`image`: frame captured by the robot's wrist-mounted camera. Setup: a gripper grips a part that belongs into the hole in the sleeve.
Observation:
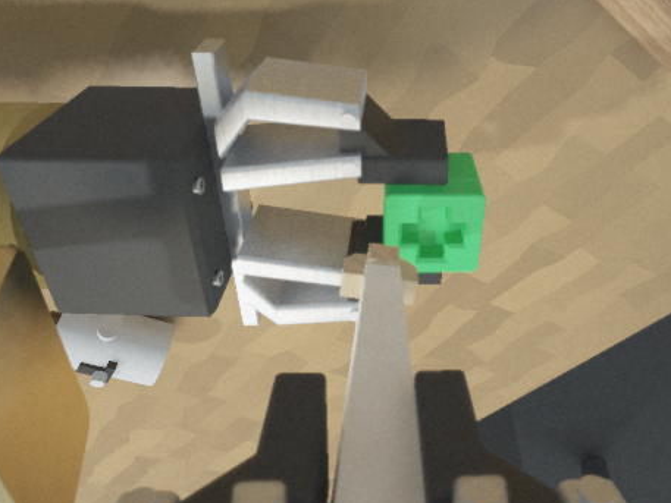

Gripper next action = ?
Twist the part 8 degrees counterclockwise, as seen from its rear end. Move the part 15.4 mm right and 6.0 mm away from the camera. Then push it straight in.
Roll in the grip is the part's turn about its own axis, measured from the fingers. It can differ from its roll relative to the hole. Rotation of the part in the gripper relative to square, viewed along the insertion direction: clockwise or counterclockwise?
Clockwise
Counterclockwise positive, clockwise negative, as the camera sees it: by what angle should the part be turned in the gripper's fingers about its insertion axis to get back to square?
8°
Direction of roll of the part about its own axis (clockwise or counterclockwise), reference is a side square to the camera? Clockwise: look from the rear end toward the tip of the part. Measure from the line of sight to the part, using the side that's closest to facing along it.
Clockwise
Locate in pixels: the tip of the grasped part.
[379, 264]
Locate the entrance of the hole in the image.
[433, 235]
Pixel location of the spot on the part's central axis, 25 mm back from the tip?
[376, 337]
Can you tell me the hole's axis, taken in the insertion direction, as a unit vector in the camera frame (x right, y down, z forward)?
[-0.02, -0.50, 0.86]
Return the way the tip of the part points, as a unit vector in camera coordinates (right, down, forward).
[0.00, -0.48, 0.88]
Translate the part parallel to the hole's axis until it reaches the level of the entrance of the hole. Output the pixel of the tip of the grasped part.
[379, 223]
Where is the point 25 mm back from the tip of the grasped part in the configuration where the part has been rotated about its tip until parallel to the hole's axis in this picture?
[380, 340]
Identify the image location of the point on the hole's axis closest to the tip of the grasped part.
[439, 277]
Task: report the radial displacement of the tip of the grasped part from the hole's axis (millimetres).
16.5
